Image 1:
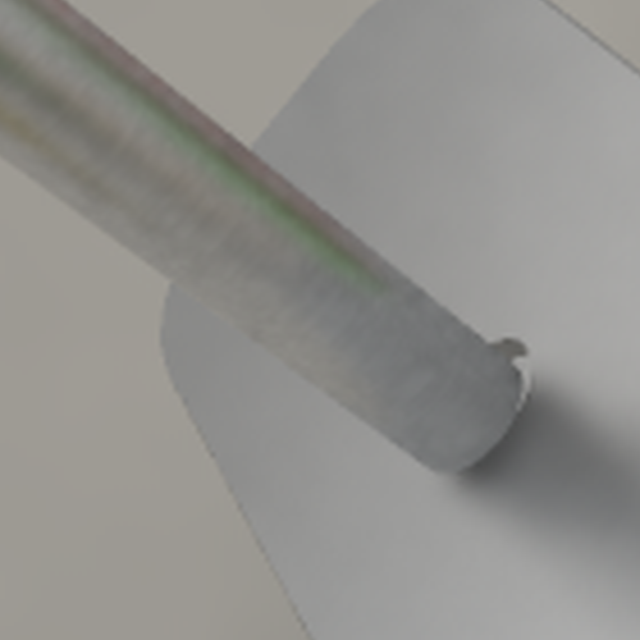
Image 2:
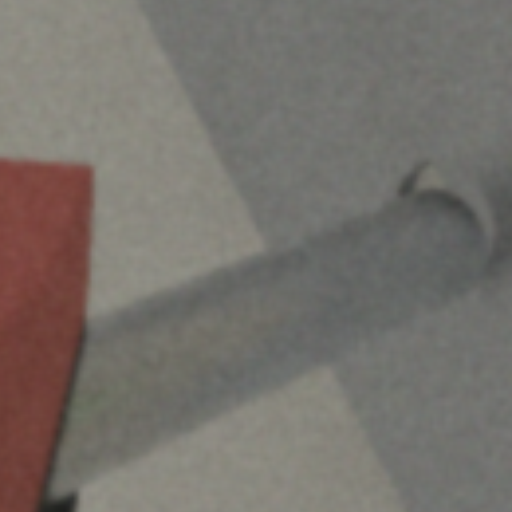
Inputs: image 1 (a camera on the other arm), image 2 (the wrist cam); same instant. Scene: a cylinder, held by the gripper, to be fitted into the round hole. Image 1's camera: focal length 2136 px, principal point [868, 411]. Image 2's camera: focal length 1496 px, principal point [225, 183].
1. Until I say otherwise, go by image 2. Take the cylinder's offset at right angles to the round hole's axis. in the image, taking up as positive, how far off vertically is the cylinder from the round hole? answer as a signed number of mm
-2 mm

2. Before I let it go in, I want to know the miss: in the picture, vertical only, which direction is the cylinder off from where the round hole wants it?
Down

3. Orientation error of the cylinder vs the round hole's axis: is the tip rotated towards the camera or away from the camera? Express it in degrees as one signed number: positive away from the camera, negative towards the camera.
4

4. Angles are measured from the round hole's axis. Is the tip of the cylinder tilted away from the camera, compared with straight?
Yes
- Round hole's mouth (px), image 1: [480, 400]
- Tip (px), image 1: [470, 415]
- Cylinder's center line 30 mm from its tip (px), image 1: [133, 156]
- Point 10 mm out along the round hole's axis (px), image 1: [371, 328]
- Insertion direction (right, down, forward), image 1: [0.61, 0.47, 0.64]
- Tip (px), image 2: [438, 244]
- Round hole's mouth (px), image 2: [443, 220]
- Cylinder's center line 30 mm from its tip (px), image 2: [187, 355]
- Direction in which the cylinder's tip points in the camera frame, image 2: [0.65, -0.21, 0.73]
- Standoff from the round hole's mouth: 1 mm
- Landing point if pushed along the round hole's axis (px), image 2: [444, 241]
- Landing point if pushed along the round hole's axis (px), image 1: [478, 420]

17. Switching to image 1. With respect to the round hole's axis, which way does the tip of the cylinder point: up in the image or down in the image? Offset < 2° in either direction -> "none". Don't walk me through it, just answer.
Down
